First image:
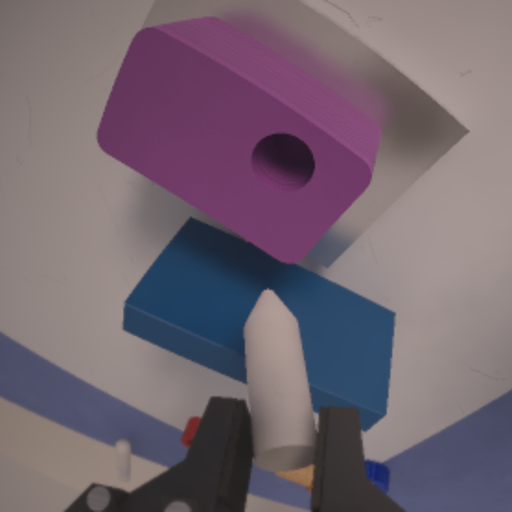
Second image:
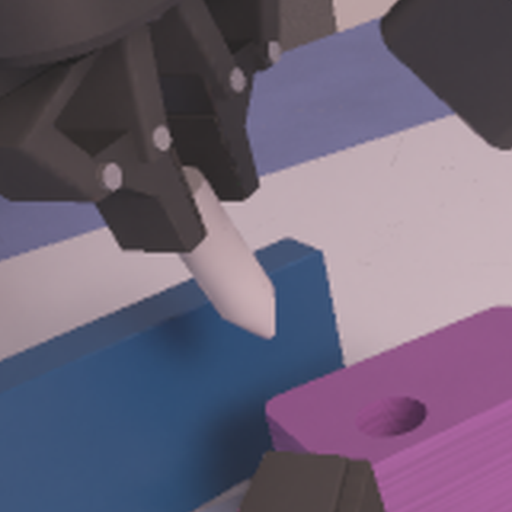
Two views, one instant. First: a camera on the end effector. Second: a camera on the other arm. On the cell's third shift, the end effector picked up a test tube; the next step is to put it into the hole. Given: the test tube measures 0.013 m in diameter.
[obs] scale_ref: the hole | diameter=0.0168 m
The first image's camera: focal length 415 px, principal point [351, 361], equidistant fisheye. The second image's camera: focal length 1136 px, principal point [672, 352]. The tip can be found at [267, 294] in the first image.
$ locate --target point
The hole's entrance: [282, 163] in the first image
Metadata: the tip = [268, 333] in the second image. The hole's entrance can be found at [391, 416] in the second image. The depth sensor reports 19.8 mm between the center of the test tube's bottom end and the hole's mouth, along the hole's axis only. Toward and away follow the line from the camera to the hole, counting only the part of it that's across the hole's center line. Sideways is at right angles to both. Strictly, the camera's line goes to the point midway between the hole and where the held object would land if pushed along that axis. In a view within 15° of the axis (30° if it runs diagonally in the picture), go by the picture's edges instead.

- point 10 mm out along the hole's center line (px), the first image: [271, 178]
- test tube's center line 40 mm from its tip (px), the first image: [284, 435]
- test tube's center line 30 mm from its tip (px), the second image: [207, 241]
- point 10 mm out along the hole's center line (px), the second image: [385, 381]
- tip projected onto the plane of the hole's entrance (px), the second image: [284, 403]
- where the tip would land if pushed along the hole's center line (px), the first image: [286, 251]
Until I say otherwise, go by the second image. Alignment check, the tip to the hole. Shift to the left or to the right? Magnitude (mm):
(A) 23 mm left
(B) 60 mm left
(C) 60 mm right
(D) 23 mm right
D
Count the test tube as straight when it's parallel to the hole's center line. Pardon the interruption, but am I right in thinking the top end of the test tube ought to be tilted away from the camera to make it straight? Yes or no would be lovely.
Yes
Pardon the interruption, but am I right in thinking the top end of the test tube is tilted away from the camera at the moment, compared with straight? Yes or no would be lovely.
No
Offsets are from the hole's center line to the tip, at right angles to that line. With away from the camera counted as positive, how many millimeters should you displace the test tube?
-15 mm
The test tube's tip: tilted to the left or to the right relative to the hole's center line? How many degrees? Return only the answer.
right, 15 deg
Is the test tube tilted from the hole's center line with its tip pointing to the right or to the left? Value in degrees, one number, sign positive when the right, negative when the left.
15
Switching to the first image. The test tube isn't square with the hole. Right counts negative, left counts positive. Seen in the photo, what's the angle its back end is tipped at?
-20°
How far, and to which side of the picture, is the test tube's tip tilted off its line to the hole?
20° to the left
